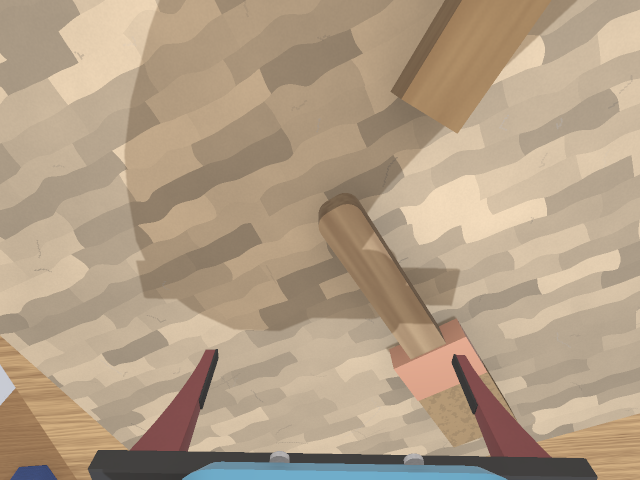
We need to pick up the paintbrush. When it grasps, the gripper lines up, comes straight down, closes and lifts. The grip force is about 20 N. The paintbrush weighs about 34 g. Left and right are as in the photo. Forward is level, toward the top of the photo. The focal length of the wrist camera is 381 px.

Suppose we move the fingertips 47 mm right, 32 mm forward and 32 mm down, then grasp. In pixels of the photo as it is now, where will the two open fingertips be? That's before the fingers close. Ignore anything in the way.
[337, 241] and [549, 247]

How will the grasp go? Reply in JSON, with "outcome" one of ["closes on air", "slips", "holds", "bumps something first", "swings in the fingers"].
{"outcome": "bumps something first"}
